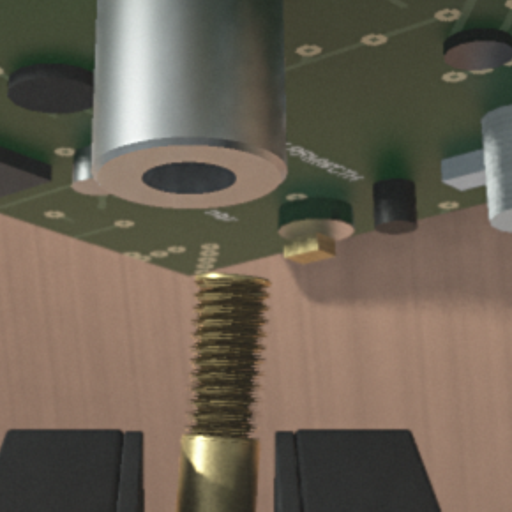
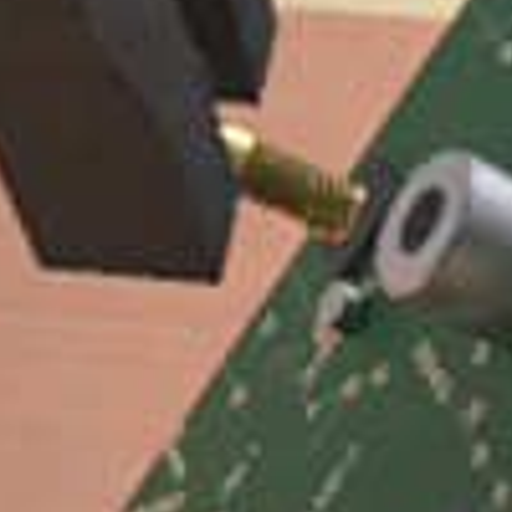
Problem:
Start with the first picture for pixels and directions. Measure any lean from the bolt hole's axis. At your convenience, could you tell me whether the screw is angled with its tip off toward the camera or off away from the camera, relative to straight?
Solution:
Toward

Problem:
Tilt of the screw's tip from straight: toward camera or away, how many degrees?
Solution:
Toward, 10°

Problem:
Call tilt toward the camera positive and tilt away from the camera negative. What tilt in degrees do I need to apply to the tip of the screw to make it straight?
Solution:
-10°

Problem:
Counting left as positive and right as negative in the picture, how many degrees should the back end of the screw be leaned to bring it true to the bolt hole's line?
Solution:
-5°

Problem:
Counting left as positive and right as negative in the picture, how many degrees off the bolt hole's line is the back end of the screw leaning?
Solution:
5°

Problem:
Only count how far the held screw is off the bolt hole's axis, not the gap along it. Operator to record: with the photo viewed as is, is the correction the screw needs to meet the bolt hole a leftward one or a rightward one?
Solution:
Leftward

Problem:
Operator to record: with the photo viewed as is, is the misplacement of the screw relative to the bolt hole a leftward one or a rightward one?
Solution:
Rightward
